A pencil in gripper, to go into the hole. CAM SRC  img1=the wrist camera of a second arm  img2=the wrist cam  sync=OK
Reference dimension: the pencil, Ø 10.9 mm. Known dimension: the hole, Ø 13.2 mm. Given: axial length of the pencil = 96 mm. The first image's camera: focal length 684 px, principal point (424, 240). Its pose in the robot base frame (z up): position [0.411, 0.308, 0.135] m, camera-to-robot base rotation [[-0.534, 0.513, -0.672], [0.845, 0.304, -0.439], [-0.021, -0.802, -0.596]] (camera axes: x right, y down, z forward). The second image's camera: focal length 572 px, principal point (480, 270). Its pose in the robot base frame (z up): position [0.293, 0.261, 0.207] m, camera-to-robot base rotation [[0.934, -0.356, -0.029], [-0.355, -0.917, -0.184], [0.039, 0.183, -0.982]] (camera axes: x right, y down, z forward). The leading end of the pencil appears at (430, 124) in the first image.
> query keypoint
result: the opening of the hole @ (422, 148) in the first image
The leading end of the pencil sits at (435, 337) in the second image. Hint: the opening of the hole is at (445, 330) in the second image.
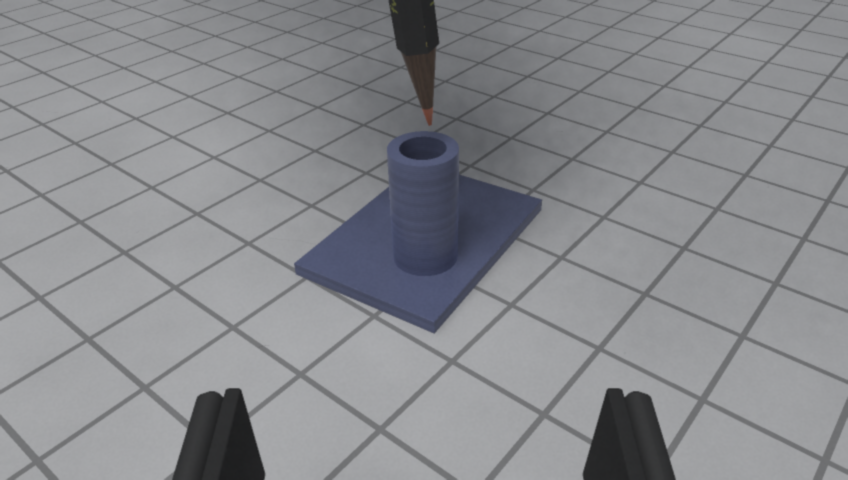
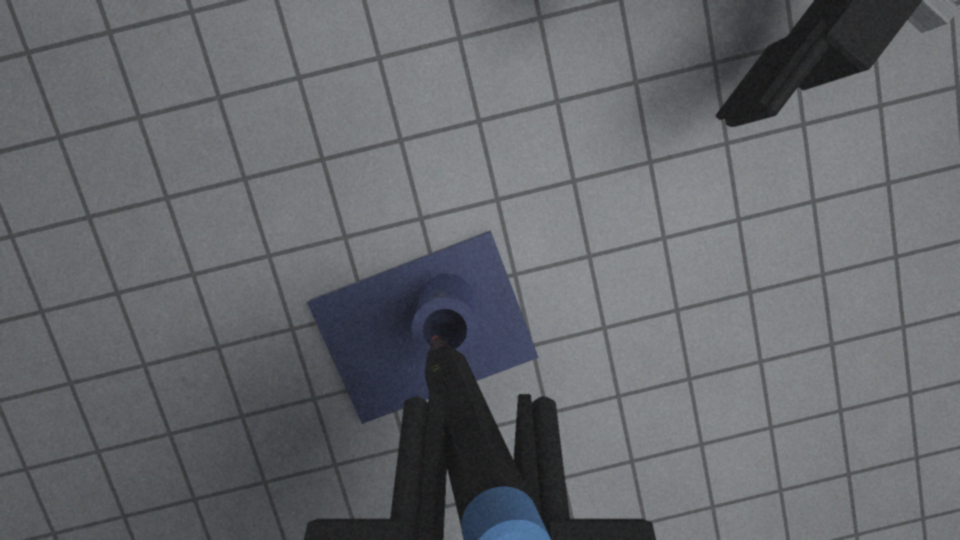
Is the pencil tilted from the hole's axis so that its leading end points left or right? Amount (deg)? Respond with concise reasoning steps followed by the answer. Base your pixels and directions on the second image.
Leading end at (435, 337)
50 mm back along its center line: (460, 410)
If it were straight, that would be at (425, 411)
The difference has a component of 34.9 px right
At about 4.97 px/mm, that's 34.9 / 4.97 = 7.0 mm
Its tail end leans asin(7.0 / 50) = 8° that way, so its leading end points left
Answer: left, 8°

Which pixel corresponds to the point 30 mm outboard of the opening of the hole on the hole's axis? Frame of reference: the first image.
(420, 41)

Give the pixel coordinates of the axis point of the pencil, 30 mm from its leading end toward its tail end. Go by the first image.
(414, 19)

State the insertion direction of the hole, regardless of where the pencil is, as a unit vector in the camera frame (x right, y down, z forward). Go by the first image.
[0.02, 0.80, 0.60]

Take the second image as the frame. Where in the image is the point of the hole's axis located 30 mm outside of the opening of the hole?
(442, 365)

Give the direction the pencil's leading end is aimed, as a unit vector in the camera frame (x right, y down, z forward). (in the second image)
[-0.18, -0.18, 0.97]

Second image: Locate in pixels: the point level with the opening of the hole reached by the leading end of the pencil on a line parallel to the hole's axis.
(435, 330)

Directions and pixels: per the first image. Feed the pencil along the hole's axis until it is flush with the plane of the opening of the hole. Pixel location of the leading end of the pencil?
(430, 144)

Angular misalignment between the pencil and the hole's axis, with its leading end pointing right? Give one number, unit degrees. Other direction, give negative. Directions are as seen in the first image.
7

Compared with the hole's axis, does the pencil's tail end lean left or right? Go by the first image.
left
